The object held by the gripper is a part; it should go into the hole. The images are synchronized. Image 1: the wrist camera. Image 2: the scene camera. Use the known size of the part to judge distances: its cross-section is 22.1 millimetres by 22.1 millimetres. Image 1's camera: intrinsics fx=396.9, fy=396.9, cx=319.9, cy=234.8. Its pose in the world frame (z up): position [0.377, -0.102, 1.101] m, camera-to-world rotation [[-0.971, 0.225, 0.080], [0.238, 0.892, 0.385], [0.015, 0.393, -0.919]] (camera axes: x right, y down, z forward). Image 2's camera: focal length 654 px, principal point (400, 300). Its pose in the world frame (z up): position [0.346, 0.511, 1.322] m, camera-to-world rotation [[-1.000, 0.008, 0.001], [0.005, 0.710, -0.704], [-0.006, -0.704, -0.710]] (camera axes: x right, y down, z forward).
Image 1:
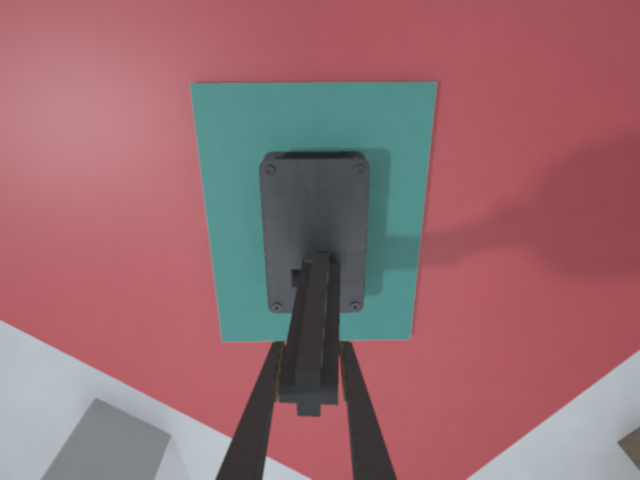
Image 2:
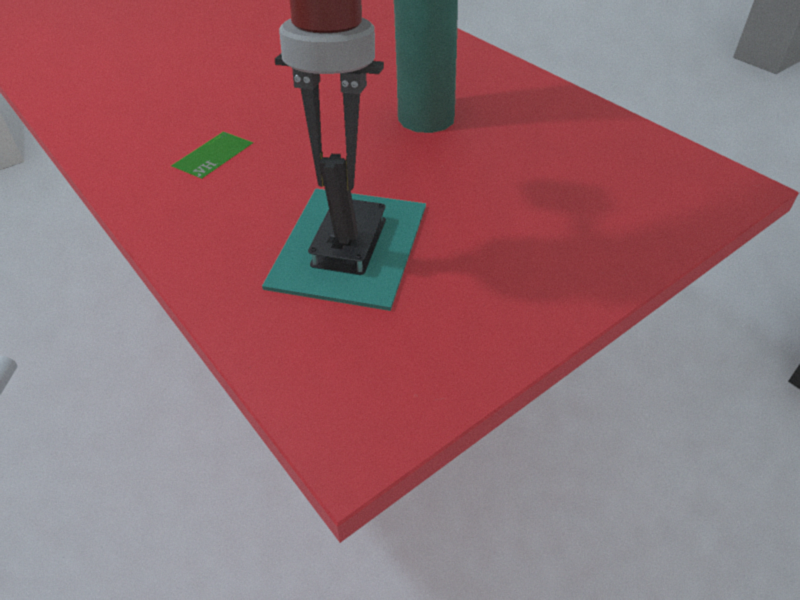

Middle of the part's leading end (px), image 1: (321, 269)
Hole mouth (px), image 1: (312, 278)
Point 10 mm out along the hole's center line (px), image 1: (312, 286)
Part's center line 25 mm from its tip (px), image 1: (318, 294)
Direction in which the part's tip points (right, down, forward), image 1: [0.05, -0.43, 0.90]
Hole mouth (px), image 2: (340, 240)
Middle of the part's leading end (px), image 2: (346, 236)
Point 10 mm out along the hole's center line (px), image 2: (339, 232)
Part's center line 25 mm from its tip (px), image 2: (343, 216)
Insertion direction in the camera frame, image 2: [0.01, 0.70, 0.71]
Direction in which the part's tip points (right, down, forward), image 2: [0.08, 0.69, 0.72]
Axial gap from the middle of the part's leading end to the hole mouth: 1.7 mm
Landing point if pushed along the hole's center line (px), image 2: (346, 237)
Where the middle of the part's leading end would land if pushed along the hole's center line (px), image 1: (321, 268)
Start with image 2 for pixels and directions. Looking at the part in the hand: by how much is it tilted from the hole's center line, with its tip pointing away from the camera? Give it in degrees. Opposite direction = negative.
+1
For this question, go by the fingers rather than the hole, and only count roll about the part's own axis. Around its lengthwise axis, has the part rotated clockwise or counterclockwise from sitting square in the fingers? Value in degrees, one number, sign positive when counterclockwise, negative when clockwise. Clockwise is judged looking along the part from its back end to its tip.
0
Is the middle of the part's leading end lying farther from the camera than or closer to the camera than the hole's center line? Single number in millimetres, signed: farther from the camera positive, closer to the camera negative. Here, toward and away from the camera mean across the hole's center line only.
+4.1
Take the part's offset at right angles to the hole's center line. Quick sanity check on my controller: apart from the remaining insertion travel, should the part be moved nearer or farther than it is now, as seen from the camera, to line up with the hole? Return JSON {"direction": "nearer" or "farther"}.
{"direction": "nearer"}
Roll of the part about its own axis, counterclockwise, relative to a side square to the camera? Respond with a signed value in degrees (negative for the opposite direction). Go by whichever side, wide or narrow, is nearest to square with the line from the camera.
-23
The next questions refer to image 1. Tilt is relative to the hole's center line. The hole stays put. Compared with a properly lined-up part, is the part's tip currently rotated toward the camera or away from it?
The tip is rotated 2° toward the camera.
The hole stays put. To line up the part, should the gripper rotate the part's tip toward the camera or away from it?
Rotate the tip 2° away from the camera.
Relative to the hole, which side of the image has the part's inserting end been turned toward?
Right
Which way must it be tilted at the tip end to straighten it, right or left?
left
